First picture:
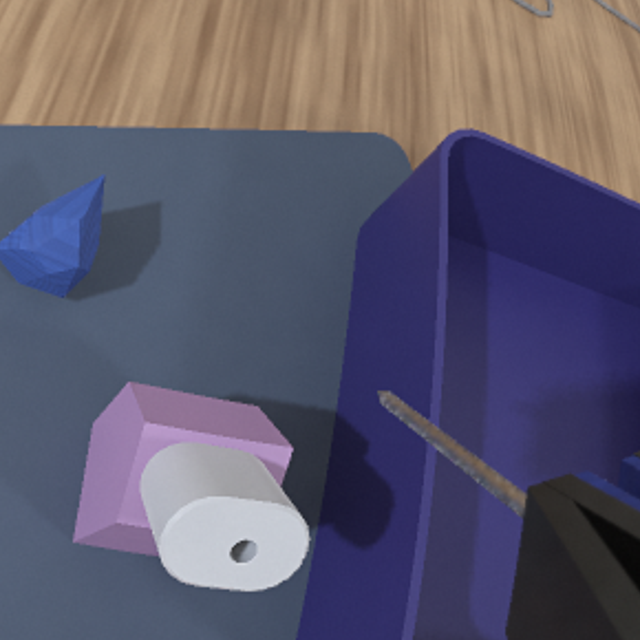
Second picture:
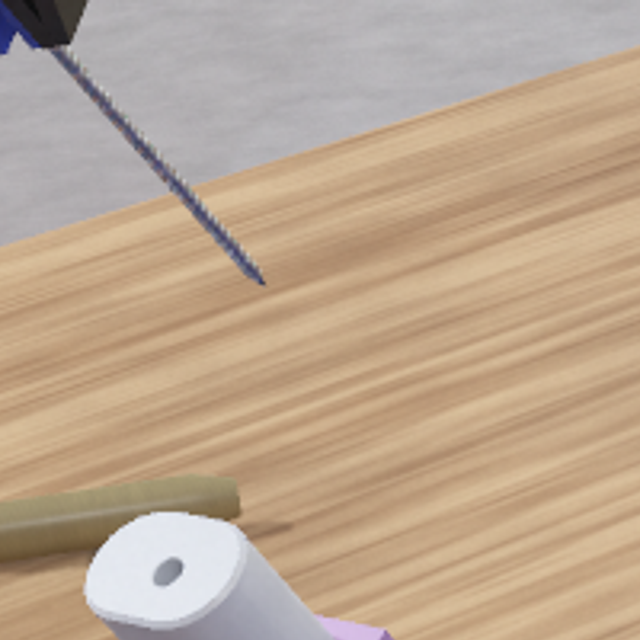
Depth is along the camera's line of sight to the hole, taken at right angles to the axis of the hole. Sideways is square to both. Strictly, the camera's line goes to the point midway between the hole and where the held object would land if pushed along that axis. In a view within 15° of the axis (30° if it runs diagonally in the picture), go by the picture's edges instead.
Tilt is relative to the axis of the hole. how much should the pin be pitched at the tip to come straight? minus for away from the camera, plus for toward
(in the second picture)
-2°
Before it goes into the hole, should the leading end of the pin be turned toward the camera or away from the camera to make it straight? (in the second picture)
away
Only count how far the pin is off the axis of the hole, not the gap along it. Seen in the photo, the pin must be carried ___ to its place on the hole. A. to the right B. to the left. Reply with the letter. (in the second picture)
B
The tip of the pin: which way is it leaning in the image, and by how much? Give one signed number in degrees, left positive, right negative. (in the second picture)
-2°
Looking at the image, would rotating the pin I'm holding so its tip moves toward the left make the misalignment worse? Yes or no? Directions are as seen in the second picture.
No
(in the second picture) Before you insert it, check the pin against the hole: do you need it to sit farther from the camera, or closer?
Closer
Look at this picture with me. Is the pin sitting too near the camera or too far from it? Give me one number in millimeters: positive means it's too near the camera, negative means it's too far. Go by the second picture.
-10.4 mm
